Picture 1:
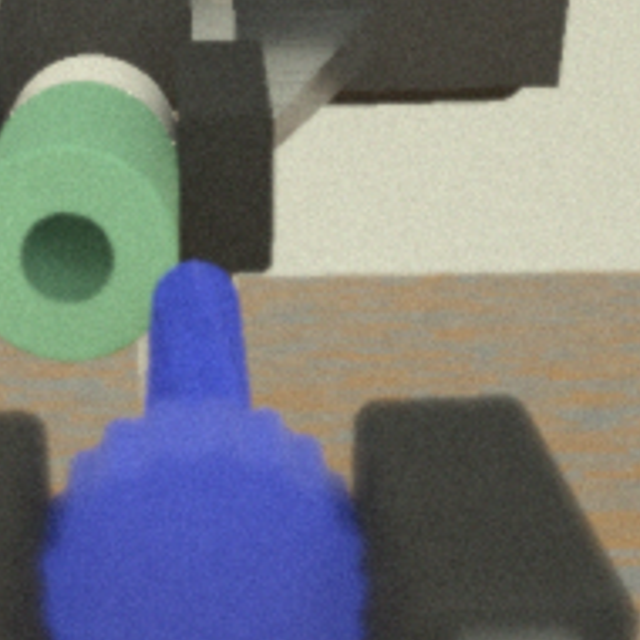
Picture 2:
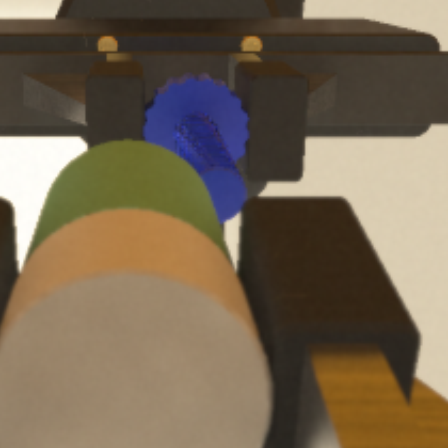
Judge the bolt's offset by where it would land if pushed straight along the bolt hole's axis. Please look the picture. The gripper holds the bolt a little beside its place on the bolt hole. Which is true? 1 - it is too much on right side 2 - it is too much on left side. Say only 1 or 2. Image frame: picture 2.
1

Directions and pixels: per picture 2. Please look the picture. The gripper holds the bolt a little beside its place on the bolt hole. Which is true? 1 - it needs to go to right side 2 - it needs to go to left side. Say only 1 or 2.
2
